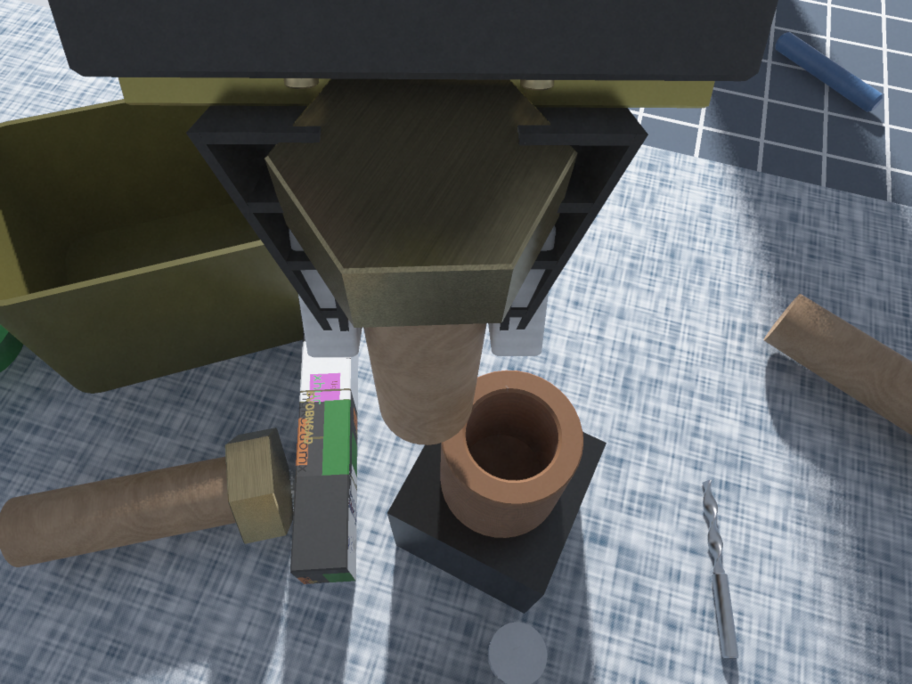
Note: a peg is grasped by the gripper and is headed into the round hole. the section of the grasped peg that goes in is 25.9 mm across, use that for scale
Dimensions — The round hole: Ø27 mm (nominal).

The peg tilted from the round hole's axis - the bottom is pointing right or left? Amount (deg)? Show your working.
Bottom at (426, 399)
50 mm back along its center line: (425, 314)
If it were straight, that would be at (422, 304)
The difference has a component of 4.5 px right
At about 4.8 px/mm, that's 4.5 / 4.8 = 0.9 mm
Its top leans asin(0.9 / 50) = 1° that way, so its bottom points left
Final answer: 1 degree left

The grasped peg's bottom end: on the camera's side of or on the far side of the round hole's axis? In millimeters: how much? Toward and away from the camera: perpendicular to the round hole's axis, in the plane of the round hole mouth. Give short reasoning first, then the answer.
Bottom at (426, 399), round hole at (512, 433)
Gap along the axis ≈ 11.5 mm
Pushed straight in, it lands at (426, 415)
Its miss has a component of 8.4 px away from the camera
Scale that way ≈ 3.24 px/mm
Offset = 8.4 / 3.24 = 2.6 mm
Final answer: 2.6 mm to the far side

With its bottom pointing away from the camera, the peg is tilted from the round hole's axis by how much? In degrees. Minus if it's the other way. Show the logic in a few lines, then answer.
Bottom at (426, 399)
50 mm back along its center line: (425, 314)
If it were straight, that would be at (422, 304)
The difference has a component of 9.5 px towards the camera
At about 4.14 px/mm, that's 9.5 / 4.14 = 2.3 mm
Its top leans asin(2.3 / 50) = 3° that way, so its bottom points away from the camera
Final answer: 3

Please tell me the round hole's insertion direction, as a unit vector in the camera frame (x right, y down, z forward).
[-0.02, 0.47, 0.88]
